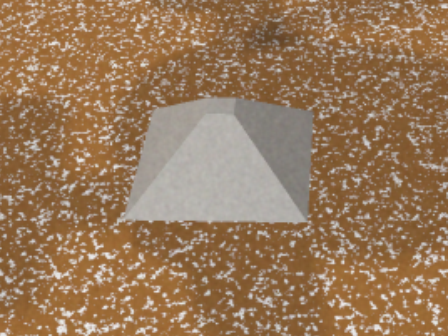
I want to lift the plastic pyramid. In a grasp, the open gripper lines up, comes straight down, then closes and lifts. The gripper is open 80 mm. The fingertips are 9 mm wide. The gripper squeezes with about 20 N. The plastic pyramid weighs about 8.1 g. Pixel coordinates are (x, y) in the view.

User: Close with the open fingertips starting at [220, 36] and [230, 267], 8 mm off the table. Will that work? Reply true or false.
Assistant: false
